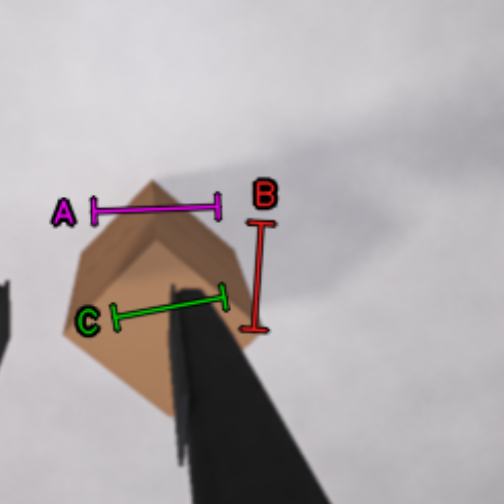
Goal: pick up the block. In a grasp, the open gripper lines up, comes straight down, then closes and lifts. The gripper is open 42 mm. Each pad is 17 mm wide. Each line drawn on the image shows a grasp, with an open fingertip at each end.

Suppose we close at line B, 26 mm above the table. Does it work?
No
